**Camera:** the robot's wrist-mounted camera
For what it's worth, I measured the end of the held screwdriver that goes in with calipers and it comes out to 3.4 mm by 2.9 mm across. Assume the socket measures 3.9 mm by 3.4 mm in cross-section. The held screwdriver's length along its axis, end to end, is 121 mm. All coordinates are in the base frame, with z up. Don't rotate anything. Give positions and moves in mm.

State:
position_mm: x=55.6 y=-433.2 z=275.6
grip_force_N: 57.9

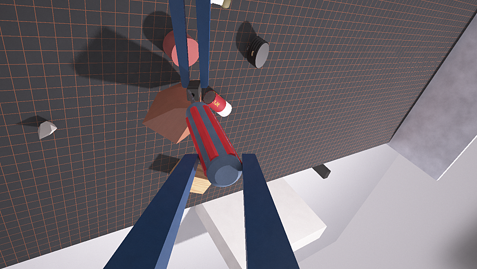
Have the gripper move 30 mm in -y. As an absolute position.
x=55.6 y=-463.2 z=275.6
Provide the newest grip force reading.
57.9 N
